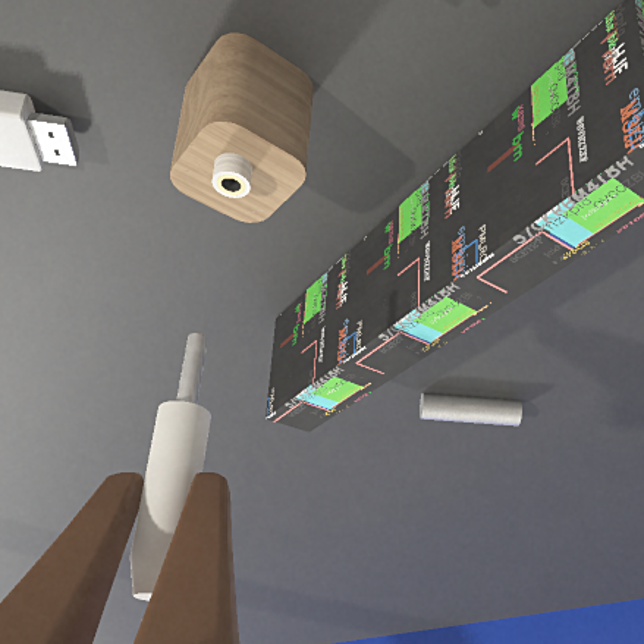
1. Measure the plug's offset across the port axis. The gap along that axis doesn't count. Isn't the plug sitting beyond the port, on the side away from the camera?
Yes
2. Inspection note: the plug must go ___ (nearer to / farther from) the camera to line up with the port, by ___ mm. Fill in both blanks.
Nearer to, 2.5 mm
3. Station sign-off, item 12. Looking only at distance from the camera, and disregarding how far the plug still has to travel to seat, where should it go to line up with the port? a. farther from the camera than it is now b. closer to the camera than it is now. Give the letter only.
b
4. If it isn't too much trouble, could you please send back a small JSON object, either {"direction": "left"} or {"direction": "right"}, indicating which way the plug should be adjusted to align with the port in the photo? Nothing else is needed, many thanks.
{"direction": "right"}
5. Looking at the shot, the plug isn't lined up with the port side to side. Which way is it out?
Left
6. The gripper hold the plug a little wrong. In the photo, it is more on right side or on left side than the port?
Left side
